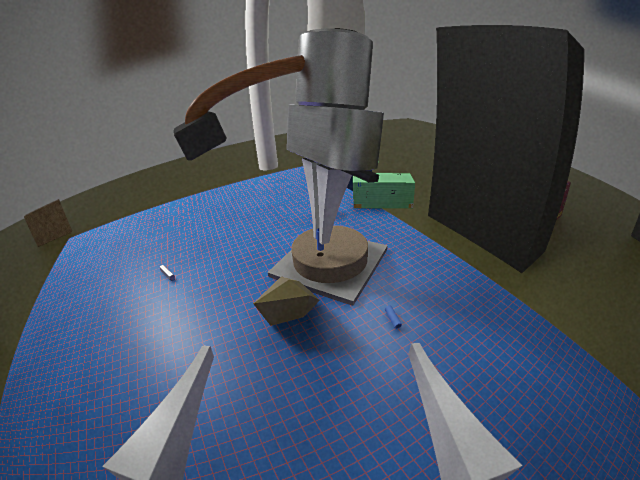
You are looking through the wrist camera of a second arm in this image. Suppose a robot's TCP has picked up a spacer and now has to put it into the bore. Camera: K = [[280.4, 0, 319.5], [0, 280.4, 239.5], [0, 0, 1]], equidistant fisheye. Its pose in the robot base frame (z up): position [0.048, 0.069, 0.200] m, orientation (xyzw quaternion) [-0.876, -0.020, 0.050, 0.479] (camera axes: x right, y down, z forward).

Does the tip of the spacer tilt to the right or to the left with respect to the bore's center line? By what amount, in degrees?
Hard to tell from this view: probably between 11 degrees left and 25 degrees right. I'd look again from closer, or from another side.
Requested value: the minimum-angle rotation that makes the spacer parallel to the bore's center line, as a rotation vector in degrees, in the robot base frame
[-5, -3, 0]
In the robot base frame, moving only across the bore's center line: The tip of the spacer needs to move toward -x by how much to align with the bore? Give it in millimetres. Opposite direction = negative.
0.9
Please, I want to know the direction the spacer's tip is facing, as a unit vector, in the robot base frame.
[-0.06, 0.09, -0.99]
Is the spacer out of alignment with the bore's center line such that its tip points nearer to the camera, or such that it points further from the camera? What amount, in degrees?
Hard to tell from this view: probably between 26 degrees nearer and 15 degrees further. A closer look or another angle would help.
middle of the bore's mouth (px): (320, 254)
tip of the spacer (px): (320, 248)
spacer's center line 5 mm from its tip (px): (320, 244)
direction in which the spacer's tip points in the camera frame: [0.02, 0.79, 0.62]
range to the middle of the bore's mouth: 29.9 cm
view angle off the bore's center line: 55 degrees
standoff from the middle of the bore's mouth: 8.2 mm
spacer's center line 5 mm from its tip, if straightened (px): (320, 244)
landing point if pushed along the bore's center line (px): (321, 254)
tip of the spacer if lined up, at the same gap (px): (319, 248)
